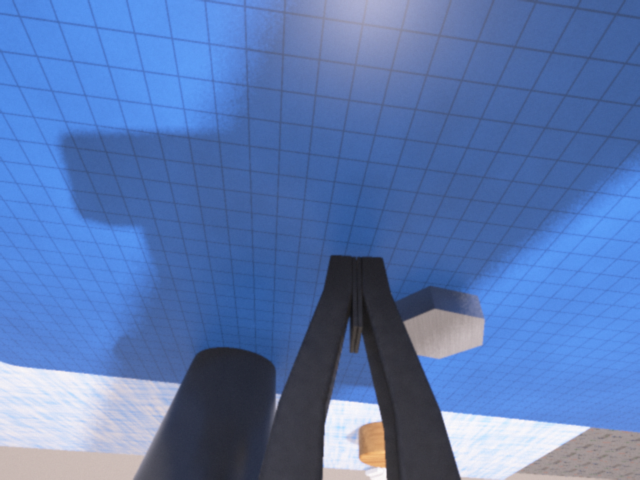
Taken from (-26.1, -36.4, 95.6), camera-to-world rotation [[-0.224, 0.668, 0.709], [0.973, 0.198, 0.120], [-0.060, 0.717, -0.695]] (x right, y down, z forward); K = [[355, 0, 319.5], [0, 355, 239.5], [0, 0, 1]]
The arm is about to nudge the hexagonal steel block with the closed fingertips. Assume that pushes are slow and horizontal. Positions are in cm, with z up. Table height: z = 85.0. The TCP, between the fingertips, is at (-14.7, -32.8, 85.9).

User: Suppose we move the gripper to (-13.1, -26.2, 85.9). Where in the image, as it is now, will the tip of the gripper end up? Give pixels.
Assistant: (476, 317)

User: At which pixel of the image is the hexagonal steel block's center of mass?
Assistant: (435, 324)

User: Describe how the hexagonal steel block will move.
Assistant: It slides, and turns clockwise by about 50° (seen from above).

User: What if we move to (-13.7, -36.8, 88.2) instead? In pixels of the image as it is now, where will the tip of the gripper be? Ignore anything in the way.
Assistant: (248, 313)

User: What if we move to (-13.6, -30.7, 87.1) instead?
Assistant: (395, 317)

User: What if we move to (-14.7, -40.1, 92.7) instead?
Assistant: (95, 418)
